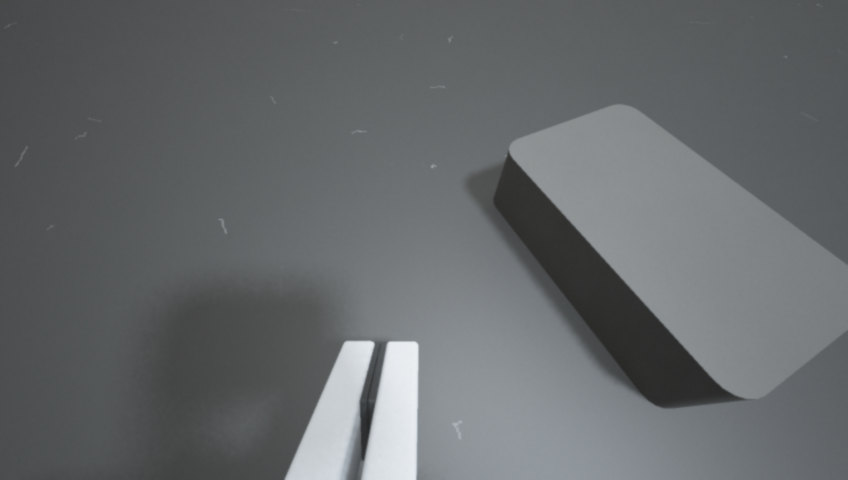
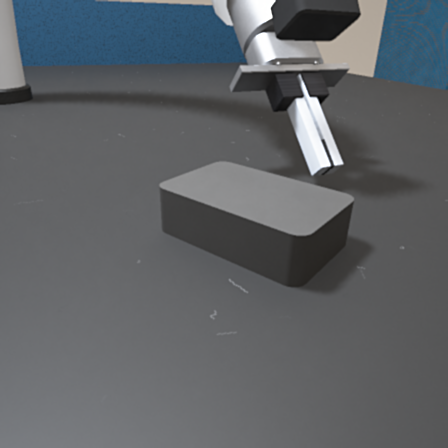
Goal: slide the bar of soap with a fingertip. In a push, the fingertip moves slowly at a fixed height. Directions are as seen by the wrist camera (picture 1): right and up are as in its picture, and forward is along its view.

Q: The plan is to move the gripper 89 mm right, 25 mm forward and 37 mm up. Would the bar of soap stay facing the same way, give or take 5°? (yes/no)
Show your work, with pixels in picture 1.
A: The push goes from (381, 365) to (647, 232).
In picture 1, it goes mostly right.
The center of mass is at (640, 233).
The push's line passes through the center of mass.
Pushing right, through the center of mass, slides it with almost no turn.
Answer: yes
